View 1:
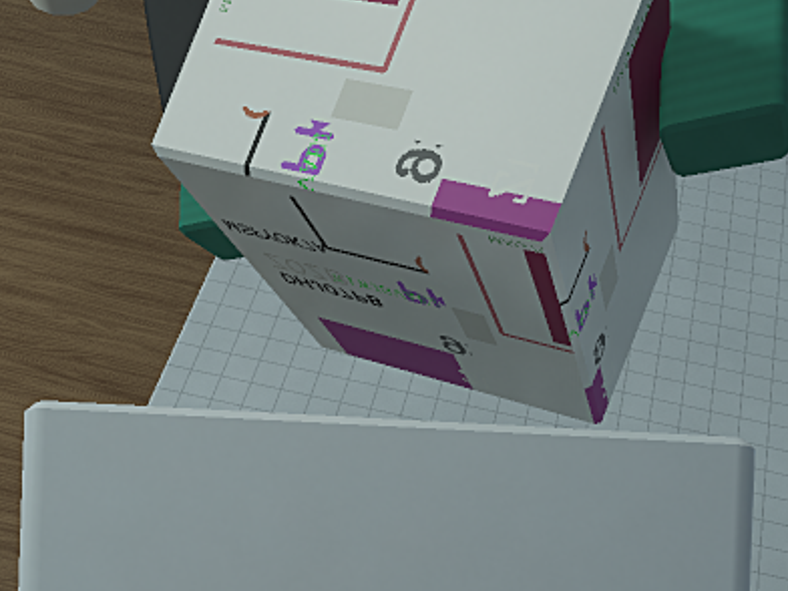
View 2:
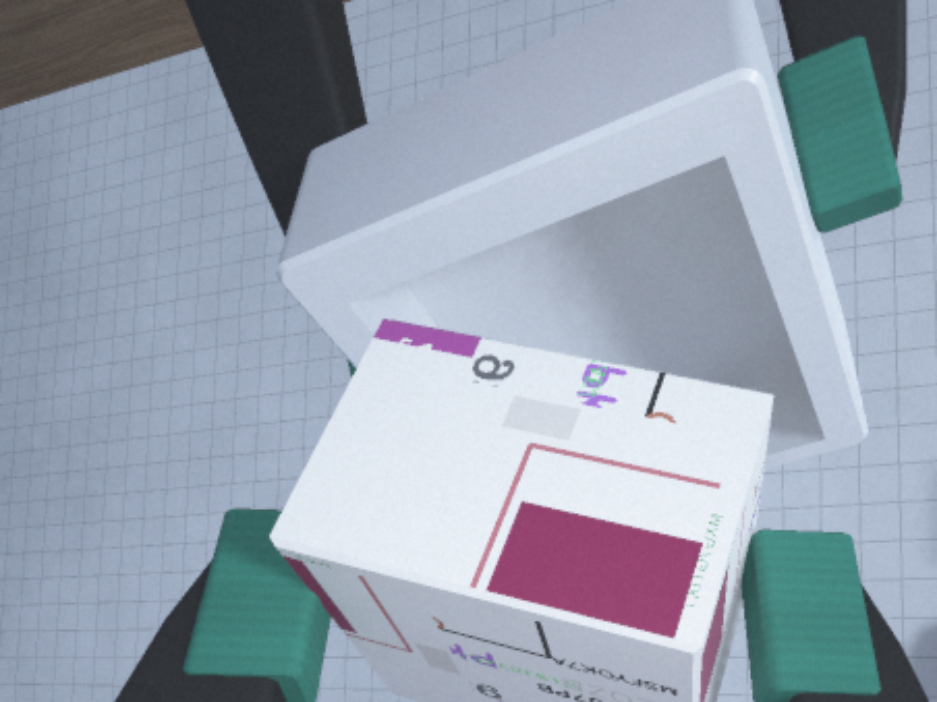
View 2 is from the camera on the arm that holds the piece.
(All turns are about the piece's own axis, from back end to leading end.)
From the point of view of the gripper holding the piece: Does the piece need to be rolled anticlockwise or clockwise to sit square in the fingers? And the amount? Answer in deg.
Clockwise, 9 degrees
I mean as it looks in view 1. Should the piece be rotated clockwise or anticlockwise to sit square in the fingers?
Anticlockwise
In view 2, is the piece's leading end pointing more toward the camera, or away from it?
Away
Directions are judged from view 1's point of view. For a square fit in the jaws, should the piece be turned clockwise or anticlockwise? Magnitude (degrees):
Anticlockwise, 9 degrees
